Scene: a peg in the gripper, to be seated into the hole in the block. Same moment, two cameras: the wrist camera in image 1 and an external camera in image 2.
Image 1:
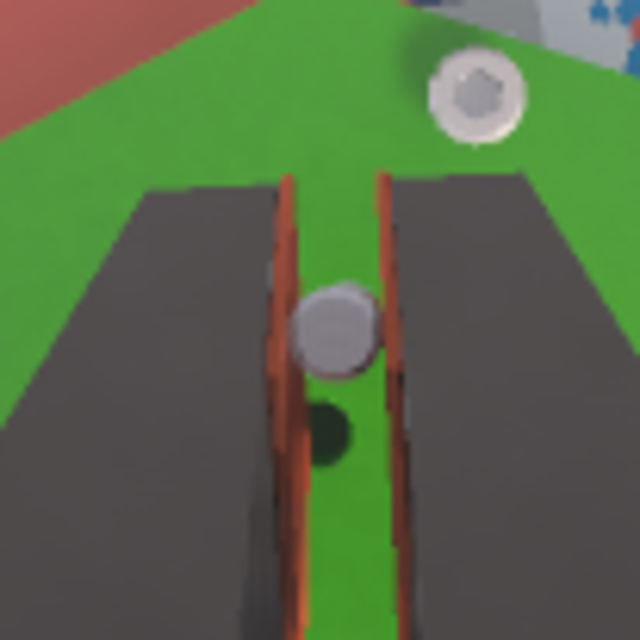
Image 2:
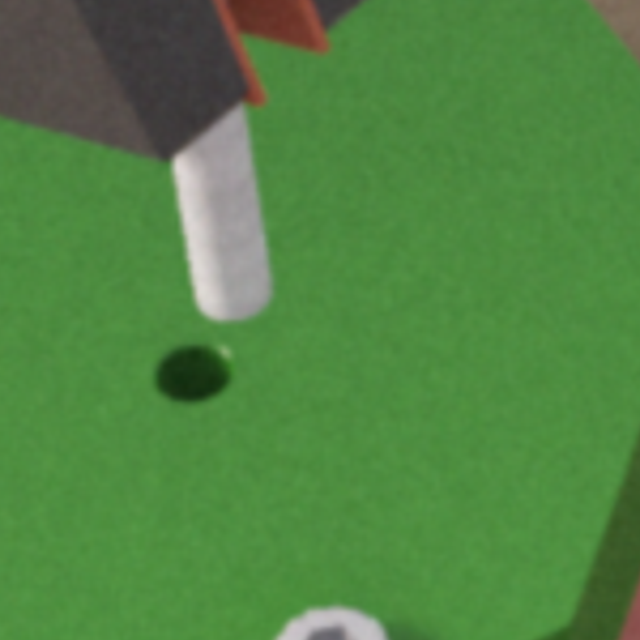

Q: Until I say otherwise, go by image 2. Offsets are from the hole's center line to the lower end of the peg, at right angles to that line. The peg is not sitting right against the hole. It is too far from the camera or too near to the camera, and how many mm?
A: Too near to the camera, by 8 mm.
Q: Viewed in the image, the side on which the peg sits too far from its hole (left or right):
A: Right
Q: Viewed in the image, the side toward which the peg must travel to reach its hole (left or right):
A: Left
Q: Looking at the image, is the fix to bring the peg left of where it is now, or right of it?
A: The fix is to bring it left.
